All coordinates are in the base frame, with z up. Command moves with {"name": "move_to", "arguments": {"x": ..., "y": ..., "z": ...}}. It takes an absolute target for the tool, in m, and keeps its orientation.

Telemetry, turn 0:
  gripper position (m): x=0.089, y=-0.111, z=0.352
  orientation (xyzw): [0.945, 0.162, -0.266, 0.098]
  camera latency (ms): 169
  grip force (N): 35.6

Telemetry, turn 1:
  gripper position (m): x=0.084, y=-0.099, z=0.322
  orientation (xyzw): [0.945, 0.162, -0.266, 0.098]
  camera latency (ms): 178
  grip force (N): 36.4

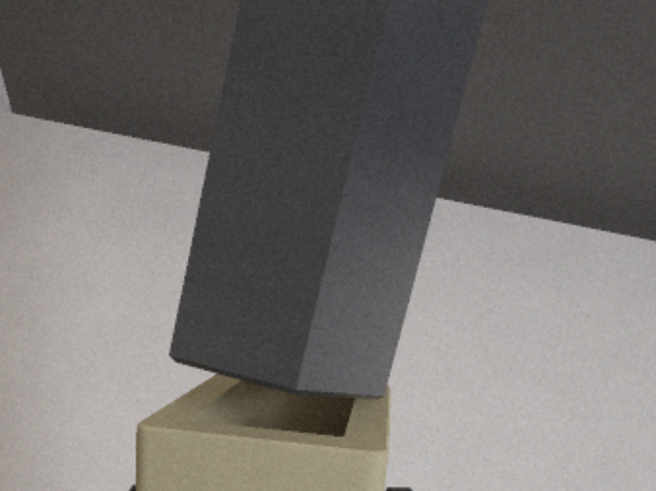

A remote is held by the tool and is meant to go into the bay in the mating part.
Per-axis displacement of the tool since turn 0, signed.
x=-0.005, y=0.012, z=-0.030

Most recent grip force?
36.4 N
